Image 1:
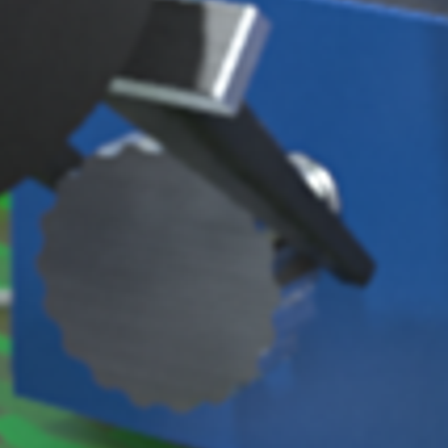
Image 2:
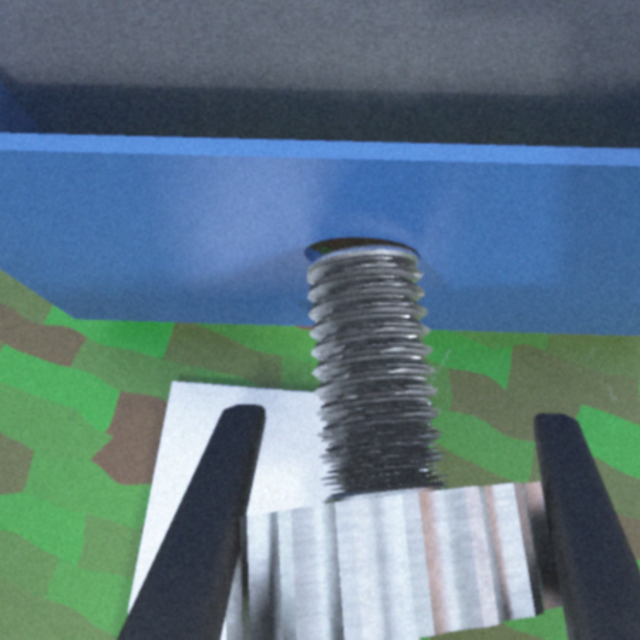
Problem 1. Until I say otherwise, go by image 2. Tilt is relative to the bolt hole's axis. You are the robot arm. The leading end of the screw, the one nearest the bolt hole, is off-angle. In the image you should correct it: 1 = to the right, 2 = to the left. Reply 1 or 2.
1
